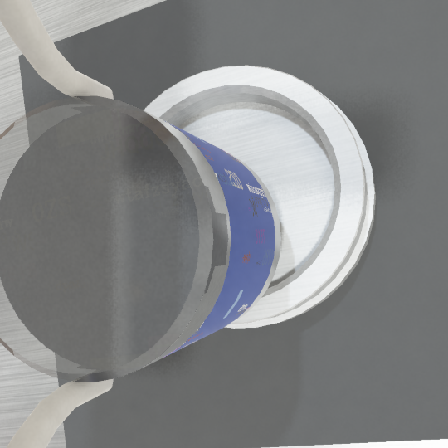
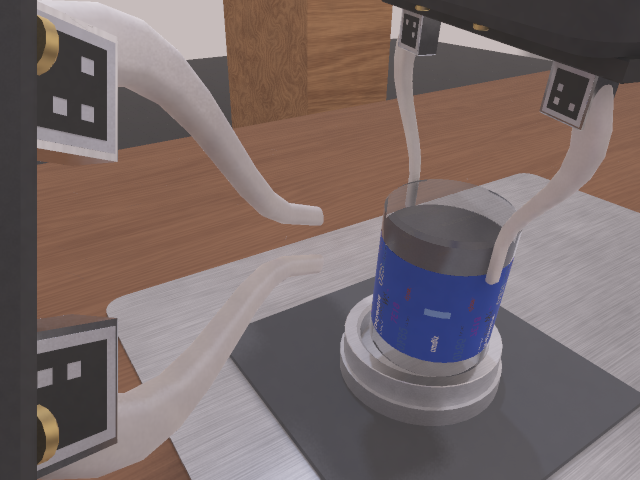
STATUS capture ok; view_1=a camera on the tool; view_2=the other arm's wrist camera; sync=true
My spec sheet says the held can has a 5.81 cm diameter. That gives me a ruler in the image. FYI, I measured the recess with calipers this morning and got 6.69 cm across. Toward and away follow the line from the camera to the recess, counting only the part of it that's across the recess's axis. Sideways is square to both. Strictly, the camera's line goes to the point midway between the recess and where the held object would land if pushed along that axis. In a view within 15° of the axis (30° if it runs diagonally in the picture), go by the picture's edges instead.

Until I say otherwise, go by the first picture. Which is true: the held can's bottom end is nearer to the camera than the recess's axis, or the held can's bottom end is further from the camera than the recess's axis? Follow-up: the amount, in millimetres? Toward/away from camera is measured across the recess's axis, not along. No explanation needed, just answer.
Further, 2.2 mm
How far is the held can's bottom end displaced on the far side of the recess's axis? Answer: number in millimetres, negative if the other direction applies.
+2.2
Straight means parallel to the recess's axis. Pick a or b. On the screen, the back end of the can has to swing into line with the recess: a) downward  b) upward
b
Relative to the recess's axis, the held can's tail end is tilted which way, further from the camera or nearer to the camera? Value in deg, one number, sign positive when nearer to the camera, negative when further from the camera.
+2
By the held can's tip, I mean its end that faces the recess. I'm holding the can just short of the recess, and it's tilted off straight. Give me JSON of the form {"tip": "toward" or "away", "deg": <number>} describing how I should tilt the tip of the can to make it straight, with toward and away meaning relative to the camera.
{"tip": "toward", "deg": 2}
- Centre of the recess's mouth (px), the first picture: (223, 192)
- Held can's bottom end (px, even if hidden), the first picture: (186, 238)
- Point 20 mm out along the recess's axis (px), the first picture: (206, 183)
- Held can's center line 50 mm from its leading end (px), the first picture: (119, 238)
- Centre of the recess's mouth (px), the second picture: (421, 330)
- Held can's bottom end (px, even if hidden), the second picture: (426, 335)
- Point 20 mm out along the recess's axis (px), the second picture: (425, 300)
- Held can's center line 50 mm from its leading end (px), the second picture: (443, 253)
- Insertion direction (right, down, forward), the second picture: [-0.01, 0.88, 0.48]
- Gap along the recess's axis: 11.1 mm
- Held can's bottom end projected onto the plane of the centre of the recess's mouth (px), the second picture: (424, 352)
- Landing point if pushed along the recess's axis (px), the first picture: (197, 241)
